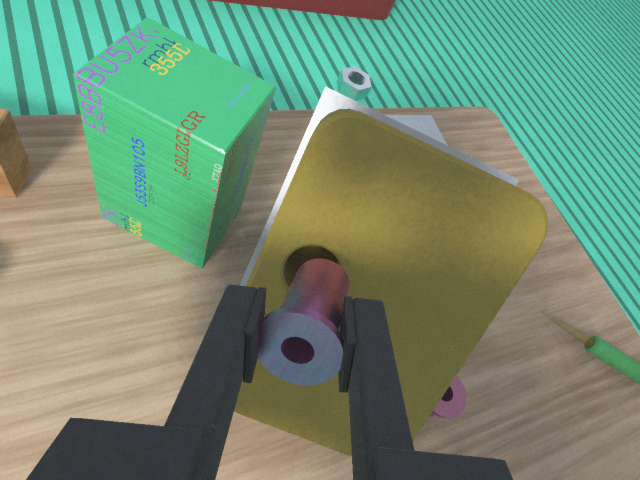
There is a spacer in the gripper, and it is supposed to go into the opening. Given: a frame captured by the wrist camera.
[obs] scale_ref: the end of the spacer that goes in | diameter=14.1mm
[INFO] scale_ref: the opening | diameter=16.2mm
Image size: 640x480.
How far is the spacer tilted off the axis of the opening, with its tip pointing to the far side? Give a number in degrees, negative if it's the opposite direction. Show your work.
If it were straight, the spacer would be seen about 24° from end-on
It's seen about 35° from end-on
Its tail end leans 35 - 24 = 11° to the far side, so its tip points to the near side
Answer: -11

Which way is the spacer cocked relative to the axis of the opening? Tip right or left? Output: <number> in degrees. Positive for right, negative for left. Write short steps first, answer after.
Tip at (322, 282)
20 mm back along its center line: (304, 332)
If it were straight, that would be at (320, 320)
The difference has a component of 15.4 px left
At about 4.67 px/mm, that's 15.4 / 4.67 = 3.3 mm
Its tail end leans asin(3.3 / 20) = 9° that way, so its tip points right
Answer: +9

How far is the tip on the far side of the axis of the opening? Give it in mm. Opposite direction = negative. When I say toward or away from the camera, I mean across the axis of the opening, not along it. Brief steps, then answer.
Tip at (322, 282), opening at (312, 273)
Gap along the axis ≈ 8.9 mm
Pushed straight in, it lands at (323, 269)
Its miss has a component of 5.4 px to the near side
Scale that way ≈ 3.35 px/mm
Offset = 5.4 / 3.35 = 1.6 mm
Answer: -1.6
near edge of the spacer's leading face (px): (323, 258)
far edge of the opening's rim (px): (310, 300)
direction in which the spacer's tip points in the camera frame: [0.20, -0.45, 0.87]
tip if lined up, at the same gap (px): (310, 287)
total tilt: 14 degrees
